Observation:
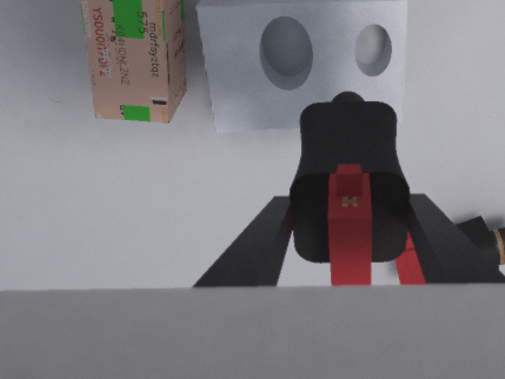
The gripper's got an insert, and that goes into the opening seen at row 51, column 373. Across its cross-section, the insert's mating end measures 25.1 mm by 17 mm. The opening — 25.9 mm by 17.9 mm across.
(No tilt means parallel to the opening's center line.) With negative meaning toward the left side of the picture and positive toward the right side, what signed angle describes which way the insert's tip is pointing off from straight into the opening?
+5°
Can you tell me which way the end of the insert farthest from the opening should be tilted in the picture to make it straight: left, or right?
Right
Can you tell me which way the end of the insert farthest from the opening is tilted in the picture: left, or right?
Left
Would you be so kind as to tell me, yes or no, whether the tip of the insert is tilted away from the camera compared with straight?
No
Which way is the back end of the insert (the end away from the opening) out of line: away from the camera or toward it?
Away from the camera
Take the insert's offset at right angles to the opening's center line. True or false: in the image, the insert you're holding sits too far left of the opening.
True
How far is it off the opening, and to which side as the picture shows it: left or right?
18 mm to the left
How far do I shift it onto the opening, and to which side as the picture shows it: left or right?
18 mm to the right
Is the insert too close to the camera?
No.
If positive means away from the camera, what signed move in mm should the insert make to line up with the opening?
-5 mm
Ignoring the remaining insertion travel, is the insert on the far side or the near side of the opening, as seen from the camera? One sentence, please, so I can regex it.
It is on the far side.
